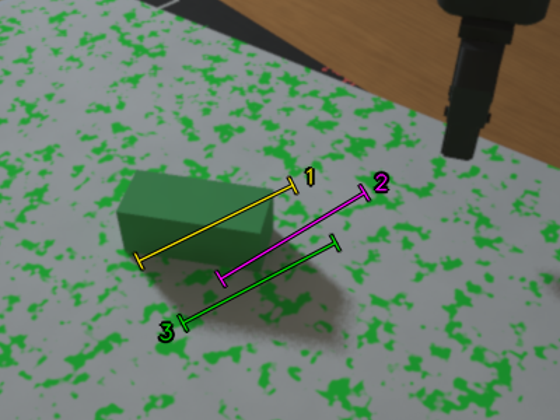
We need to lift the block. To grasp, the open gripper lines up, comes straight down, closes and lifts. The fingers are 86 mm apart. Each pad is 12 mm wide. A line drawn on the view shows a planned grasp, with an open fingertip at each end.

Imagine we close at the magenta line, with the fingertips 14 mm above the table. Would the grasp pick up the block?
No.
